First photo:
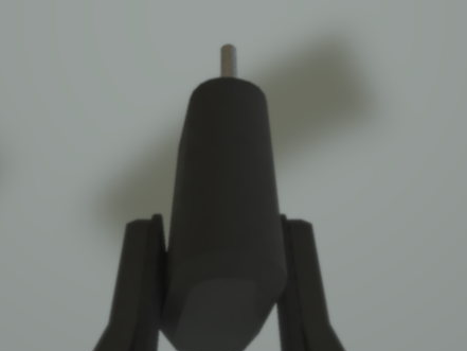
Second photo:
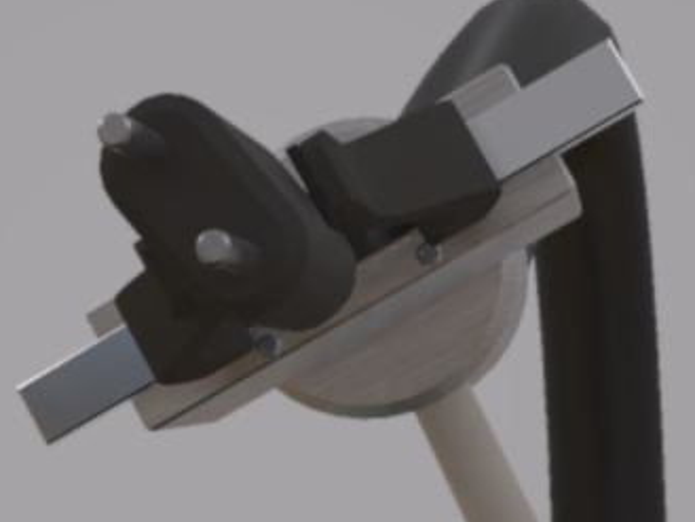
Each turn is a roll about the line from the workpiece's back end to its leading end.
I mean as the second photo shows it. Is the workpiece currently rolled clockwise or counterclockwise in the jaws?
Counterclockwise

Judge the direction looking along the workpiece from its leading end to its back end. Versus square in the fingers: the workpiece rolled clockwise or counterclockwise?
Counterclockwise
